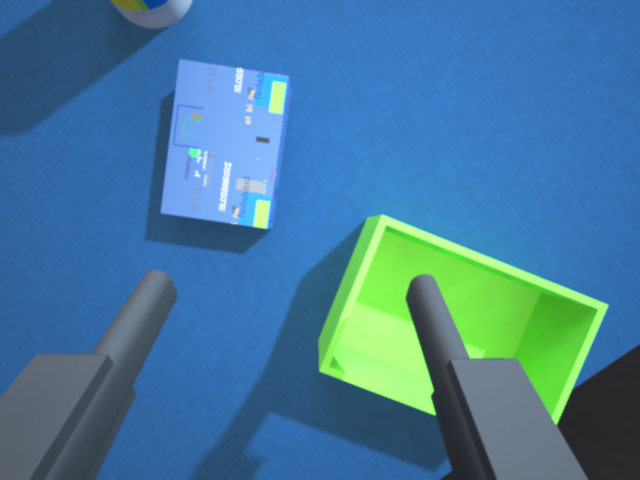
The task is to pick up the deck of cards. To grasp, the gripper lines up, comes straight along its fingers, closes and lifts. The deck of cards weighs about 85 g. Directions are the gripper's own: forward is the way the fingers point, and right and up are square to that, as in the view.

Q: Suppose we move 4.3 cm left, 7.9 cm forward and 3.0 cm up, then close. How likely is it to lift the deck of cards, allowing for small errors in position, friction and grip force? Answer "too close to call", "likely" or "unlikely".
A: too close to call
